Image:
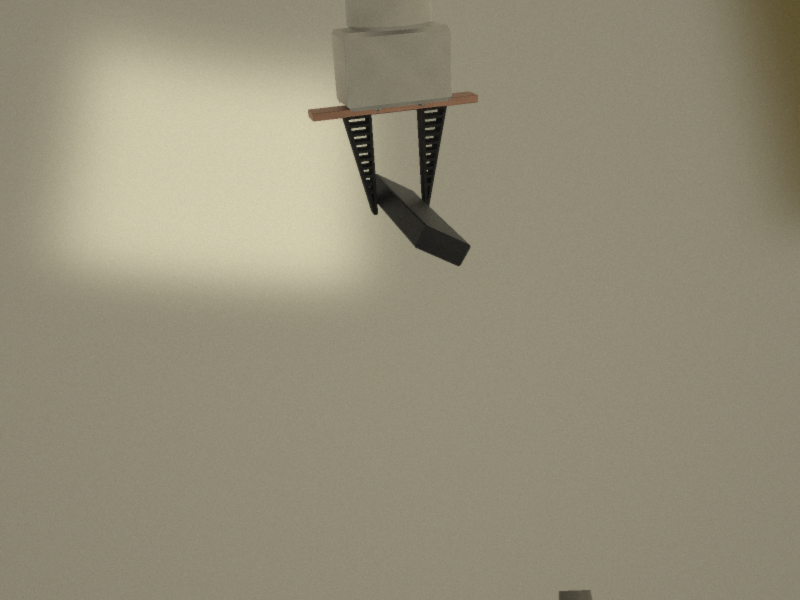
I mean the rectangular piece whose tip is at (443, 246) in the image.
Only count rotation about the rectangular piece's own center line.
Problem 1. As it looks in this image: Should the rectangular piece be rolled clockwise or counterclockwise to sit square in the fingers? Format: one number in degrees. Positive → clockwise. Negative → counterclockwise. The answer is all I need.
-32
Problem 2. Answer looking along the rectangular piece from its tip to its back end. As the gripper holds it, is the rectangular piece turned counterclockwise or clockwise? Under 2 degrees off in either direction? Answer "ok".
clockwise
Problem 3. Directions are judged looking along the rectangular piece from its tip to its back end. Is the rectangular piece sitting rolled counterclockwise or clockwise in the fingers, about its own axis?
clockwise
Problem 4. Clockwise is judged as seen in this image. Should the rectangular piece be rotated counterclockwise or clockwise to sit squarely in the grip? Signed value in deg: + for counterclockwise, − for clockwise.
32
